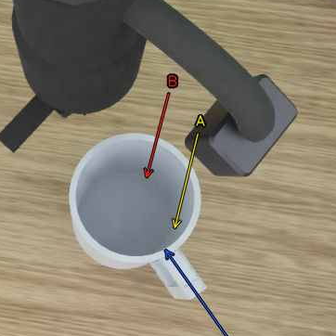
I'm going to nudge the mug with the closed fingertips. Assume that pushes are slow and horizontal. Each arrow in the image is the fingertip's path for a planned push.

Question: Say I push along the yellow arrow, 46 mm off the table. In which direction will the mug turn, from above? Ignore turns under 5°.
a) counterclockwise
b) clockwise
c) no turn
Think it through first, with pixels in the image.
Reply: The push goes from (197, 133) to (175, 227).
In the image, it goes mostly down.
The center of mass is at (133, 217).
The push's line passes right of the center of mass.
Pushing down, right of the center of mass, turns it clockwise.
Answer: b
